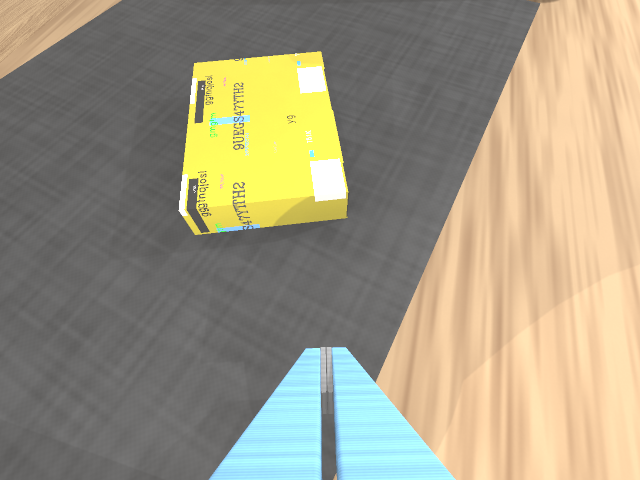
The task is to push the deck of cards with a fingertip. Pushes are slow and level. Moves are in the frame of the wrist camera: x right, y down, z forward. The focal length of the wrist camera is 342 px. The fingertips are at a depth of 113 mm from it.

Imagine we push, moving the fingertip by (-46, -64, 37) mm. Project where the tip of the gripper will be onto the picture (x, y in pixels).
(220, 182)

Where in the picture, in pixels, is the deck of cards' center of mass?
(264, 134)

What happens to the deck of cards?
It slides, and turns clockwise by about 15° (seen from above).

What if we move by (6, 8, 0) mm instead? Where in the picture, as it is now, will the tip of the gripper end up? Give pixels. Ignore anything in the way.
(344, 380)

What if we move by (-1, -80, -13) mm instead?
(323, 97)
